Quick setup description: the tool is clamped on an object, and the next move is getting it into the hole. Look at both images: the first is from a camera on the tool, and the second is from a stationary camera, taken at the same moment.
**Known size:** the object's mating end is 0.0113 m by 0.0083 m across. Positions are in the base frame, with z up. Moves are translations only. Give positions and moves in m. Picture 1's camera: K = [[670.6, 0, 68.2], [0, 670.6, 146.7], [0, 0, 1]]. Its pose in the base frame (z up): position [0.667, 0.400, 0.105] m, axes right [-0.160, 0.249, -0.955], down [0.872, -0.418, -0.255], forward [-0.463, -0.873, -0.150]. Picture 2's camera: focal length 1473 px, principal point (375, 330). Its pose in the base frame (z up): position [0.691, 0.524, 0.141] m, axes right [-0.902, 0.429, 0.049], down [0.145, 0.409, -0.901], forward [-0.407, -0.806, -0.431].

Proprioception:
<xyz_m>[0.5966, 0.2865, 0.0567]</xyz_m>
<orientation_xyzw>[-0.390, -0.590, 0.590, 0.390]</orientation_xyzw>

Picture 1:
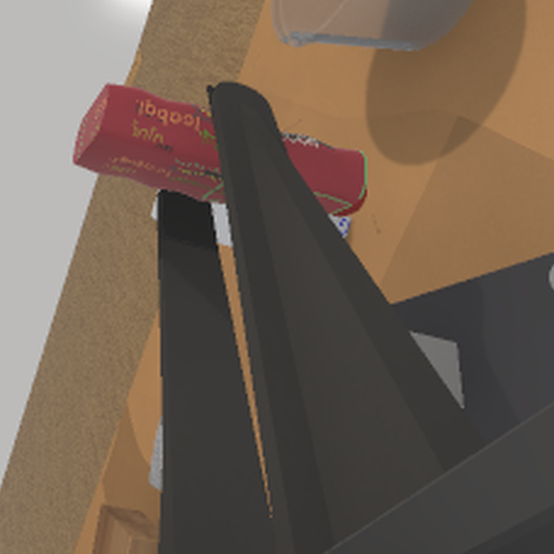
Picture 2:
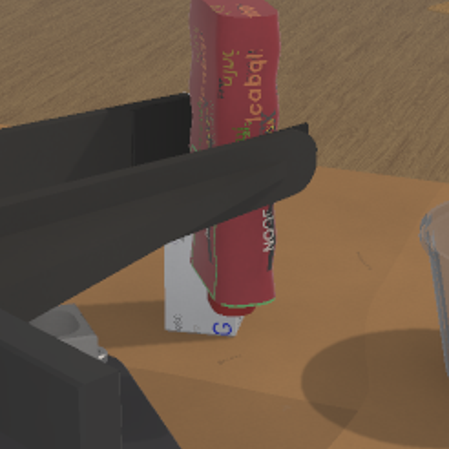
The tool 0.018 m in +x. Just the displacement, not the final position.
[0.0180, 0.0000, 0.0000]
